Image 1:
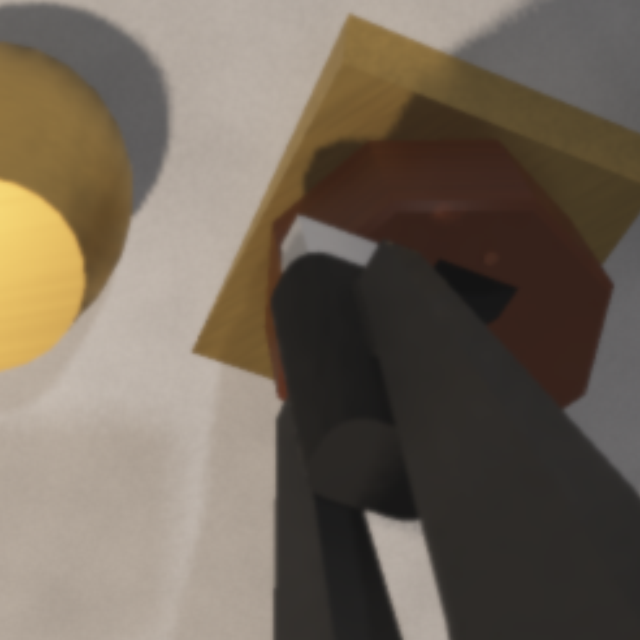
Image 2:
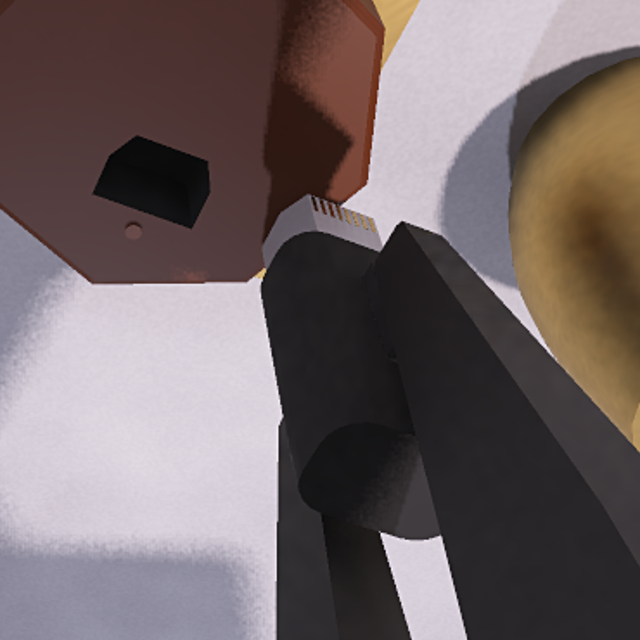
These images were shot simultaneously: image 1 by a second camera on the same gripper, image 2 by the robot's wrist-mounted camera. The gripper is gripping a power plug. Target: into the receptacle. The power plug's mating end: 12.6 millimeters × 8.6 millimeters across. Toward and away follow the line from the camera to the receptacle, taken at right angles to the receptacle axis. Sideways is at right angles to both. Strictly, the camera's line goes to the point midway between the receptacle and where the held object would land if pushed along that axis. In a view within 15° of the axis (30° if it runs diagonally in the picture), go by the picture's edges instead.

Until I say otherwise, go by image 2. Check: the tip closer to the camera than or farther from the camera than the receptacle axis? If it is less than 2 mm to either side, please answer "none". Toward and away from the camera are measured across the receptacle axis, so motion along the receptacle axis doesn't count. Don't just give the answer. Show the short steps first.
Image 2: tip at [323, 234], receptacle at [157, 180]
Image 1: tip at [324, 254], receptacle at [462, 299]
Let g be the gap along the axis, d the offset away from image 2's camera, and s the offset to the right in image 2
s ≈ 18.3 mm
In image 2 it looks 8.2 mm out along the axis: 0.47 g + 0.88 d - 0.11 s = 8.2
In image 1 it looks -13.2 mm out along the axis: 0.57 g - 0.79 d - 0.23 s = -13.2
Solving: g = 0.2 mm, d = 11.5 mm
Answer: farther
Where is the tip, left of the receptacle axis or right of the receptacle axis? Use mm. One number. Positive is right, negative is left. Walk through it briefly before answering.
Tip at [323, 234], receptacle at [157, 180]
Gap along the axis ≈ 0.2 mm
Pushed straight in, it lands at [323, 233]
Its miss has a component of 154.5 px right
Scale that way ≈ 8.45 px/mm
Offset = 154.5 / 8.45 = 18.3 mm
Answer: 18.3
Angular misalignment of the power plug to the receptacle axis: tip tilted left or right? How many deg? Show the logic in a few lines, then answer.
Tip at [323, 234]
30 mm back along its center line: [363, 379]
If it were straight, that would be at [363, 382]
The difference has a component of 0.1 px left
At about 9.89 px/mm, that's 0.1 / 9.89 = 0.0 mm
Its tail end leans asin(0.0 / 30) = 0° that way
Answer: 0°
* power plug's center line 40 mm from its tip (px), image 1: [375, 433]
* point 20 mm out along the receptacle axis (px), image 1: [498, 380]
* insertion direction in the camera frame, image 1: [0.01, -0.57, 0.82]
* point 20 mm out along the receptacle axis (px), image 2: [164, 269]
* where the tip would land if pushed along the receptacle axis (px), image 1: [324, 253]
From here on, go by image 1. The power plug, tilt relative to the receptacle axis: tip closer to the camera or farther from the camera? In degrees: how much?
closer, 1°
